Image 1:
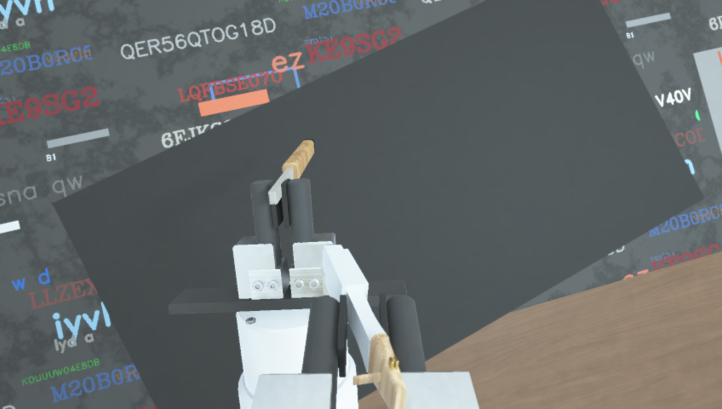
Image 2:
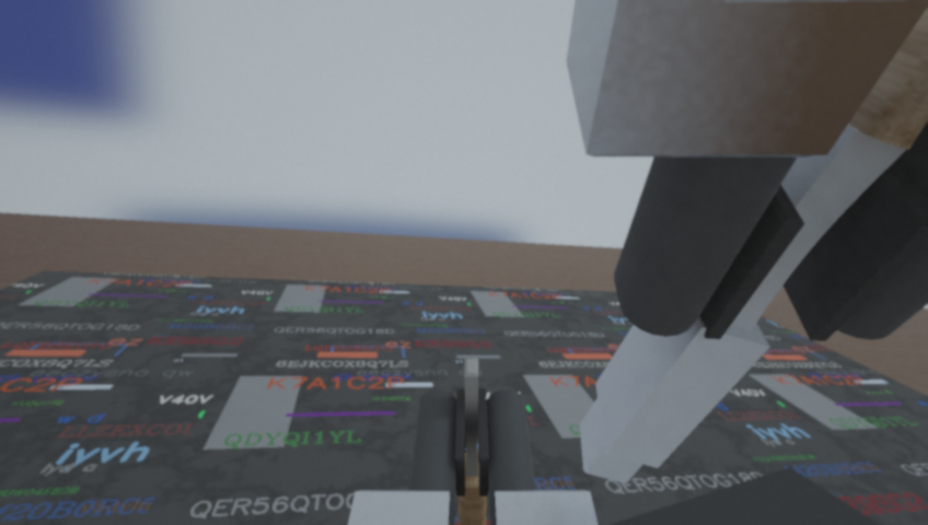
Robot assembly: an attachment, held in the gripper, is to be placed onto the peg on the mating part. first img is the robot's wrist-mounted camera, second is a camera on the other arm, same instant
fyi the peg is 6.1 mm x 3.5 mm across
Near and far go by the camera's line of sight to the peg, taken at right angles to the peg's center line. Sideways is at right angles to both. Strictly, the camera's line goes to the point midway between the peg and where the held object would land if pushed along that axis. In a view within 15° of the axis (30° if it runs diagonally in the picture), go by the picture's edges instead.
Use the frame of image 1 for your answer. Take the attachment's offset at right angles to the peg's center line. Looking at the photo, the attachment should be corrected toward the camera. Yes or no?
Yes
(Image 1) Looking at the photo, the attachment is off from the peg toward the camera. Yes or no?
No
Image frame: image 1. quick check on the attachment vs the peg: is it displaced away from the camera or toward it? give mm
away from the camera, 14.9 mm
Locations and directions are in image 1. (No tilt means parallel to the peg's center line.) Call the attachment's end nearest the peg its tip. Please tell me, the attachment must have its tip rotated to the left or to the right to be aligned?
To the right.
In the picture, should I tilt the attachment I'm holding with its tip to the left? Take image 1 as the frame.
No
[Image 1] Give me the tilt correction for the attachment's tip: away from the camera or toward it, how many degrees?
Toward the camera, 6.7°
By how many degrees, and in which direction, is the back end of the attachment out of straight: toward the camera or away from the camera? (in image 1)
6.7°, toward the camera
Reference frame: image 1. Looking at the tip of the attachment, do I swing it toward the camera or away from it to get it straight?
Toward
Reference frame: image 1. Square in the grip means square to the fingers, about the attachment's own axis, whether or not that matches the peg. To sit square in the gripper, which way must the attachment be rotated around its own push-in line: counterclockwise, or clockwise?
It must be rotated counterclockwise, by 5.1 degrees.
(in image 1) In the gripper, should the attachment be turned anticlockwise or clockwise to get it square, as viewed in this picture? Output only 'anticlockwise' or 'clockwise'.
anticlockwise
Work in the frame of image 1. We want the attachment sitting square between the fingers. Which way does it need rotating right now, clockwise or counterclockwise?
It needs rotating counterclockwise, by 5.1°.
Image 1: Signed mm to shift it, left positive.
35.7 mm
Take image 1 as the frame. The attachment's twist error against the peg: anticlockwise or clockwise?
The twist error is clockwise.
